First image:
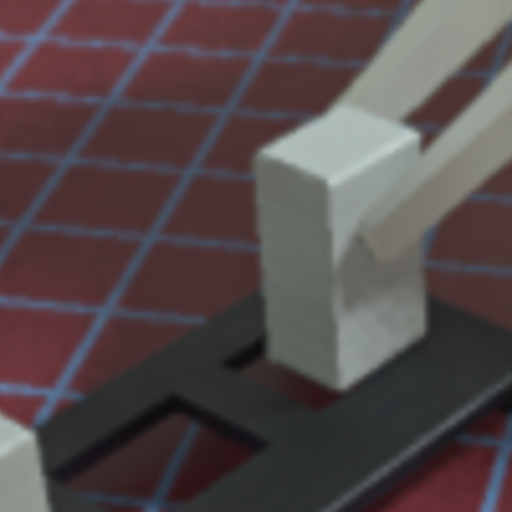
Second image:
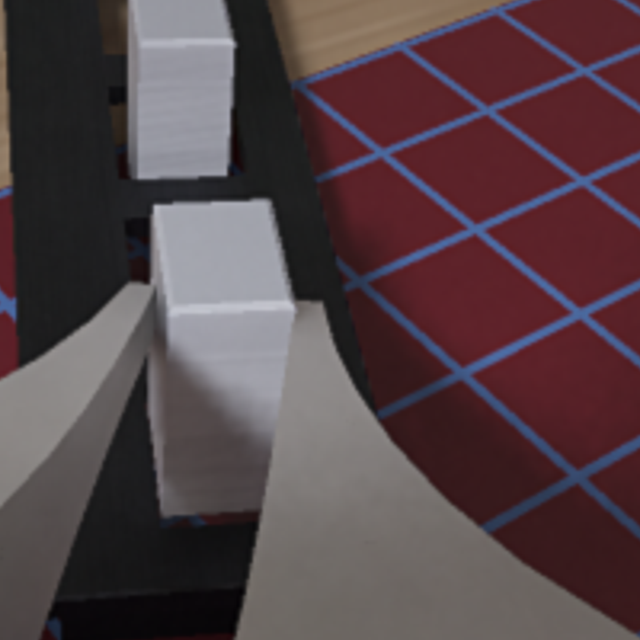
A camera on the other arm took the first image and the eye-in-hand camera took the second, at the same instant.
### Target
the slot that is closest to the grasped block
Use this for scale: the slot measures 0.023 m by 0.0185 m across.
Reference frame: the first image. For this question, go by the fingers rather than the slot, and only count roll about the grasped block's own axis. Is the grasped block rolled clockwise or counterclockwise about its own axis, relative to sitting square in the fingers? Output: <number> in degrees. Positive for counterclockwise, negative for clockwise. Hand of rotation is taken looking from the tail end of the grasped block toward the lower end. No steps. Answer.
13
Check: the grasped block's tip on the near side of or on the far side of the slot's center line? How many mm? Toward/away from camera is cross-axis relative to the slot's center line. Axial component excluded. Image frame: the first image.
0 mm
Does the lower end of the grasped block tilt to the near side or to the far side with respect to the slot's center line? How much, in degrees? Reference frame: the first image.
0 degrees
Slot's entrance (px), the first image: [325, 349]
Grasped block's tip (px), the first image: [348, 349]
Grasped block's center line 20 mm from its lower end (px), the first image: [341, 221]
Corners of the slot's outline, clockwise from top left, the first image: [218, 363], [331, 291], [430, 336], [318, 413]
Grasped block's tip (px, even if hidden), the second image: [210, 458]
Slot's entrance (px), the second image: [230, 447]
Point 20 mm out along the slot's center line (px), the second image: [238, 320]
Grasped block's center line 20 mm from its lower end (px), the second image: [217, 331]
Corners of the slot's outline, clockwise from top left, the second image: [143, 382], [293, 373], [324, 516], [160, 528]
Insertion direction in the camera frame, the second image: [-0.06, 0.79, 0.62]
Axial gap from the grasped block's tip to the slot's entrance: 0 mm
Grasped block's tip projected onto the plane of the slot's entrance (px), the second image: [210, 460]
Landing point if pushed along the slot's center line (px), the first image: [348, 350]
